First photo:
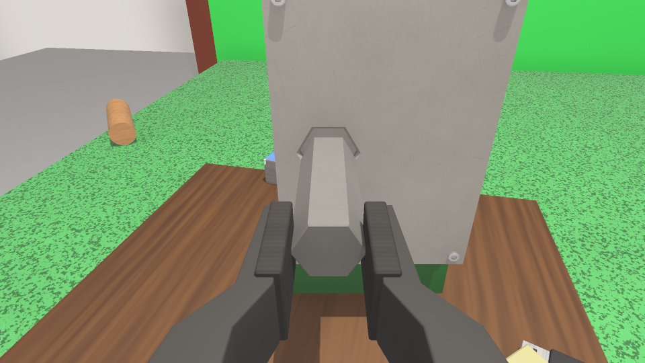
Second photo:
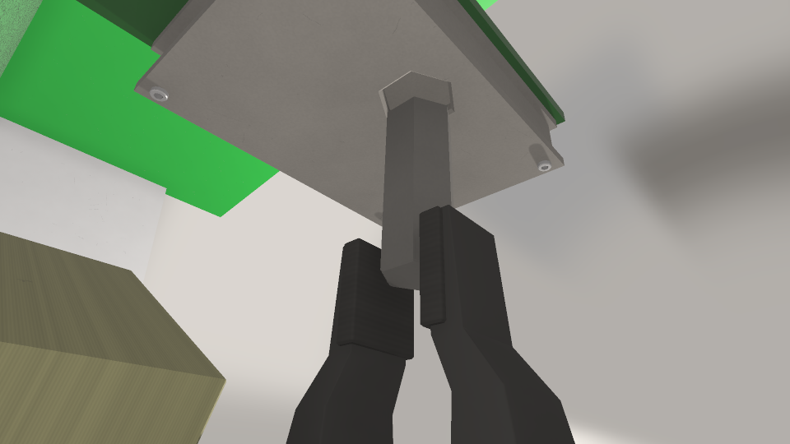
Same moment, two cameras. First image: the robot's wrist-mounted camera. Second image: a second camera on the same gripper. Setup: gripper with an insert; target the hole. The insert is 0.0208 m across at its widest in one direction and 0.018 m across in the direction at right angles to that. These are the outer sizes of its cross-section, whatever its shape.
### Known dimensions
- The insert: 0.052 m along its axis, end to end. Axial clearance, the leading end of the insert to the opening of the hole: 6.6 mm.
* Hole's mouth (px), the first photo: [328, 153]
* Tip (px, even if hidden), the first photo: [328, 158]
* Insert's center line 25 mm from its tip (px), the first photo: [328, 195]
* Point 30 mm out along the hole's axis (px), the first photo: [328, 194]
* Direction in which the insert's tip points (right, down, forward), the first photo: [0.00, -0.52, 0.85]
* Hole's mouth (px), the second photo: [417, 101]
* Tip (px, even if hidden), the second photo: [419, 119]
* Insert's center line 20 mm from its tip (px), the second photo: [419, 173]
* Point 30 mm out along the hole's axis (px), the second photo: [417, 181]
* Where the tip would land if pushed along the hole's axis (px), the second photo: [419, 103]
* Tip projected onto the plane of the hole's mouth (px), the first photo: [328, 150]
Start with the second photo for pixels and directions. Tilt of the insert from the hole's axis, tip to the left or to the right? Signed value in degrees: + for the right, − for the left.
0
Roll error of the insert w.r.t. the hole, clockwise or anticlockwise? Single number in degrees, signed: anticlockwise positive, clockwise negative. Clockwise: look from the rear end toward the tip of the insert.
0
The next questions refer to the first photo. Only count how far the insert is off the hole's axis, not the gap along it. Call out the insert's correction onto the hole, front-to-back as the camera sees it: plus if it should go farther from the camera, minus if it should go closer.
+1 mm
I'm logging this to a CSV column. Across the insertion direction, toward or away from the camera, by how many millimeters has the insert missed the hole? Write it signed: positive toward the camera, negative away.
1
